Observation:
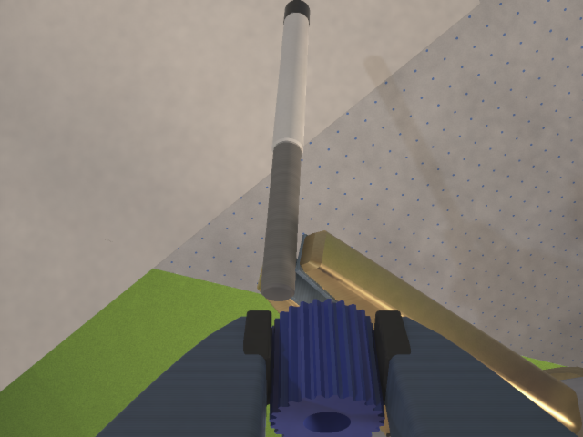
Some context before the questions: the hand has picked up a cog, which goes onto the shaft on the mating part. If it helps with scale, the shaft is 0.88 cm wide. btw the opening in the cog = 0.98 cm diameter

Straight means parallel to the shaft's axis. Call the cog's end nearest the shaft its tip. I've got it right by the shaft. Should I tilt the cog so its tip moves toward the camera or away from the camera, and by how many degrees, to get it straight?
Tip toward the camera, 8°

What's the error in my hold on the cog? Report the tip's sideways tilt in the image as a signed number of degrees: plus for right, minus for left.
-3°

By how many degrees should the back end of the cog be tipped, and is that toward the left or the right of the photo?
3°, toward the left.

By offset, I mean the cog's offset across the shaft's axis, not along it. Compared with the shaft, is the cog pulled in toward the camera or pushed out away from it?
Pulled in

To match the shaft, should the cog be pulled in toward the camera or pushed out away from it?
Pushed out

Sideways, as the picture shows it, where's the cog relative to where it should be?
Too far right

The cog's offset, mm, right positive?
11.4 mm

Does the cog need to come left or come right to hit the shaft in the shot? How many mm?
Left, 11.4 mm
